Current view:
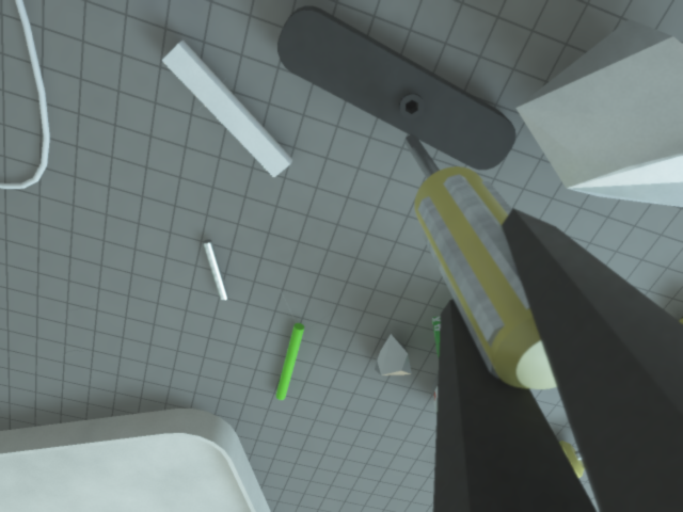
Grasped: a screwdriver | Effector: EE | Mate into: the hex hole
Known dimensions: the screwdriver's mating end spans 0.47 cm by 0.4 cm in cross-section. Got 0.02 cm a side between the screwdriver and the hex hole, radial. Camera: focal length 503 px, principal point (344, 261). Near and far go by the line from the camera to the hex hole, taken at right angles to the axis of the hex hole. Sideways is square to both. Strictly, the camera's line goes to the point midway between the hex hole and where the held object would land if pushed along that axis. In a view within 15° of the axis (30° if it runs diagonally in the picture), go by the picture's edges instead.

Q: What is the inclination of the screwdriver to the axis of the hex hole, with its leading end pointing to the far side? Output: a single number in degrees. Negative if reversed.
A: -6
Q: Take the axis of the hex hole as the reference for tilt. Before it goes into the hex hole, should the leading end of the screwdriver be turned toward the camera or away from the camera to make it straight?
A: away
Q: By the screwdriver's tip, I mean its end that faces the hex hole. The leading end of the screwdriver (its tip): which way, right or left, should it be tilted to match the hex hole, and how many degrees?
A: Right, 6°
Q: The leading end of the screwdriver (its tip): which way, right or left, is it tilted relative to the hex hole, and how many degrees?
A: Left, 6°
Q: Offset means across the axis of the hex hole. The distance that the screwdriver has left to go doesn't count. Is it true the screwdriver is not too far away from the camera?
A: No
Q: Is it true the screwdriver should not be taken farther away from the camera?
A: Yes
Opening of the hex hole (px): (411, 107)
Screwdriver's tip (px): (410, 139)
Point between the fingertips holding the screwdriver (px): (493, 268)
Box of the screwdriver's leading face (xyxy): [405, 133, 416, 145]
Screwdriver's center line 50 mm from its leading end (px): (455, 208)
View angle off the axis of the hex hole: 17°
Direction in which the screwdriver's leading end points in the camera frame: [-0.14, -0.57, 0.81]
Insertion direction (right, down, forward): [0.00, -0.53, 0.85]
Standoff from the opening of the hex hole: 6.6 mm
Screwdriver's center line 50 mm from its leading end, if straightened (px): (431, 200)
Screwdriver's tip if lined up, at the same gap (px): (414, 112)
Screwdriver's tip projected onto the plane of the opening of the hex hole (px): (408, 134)
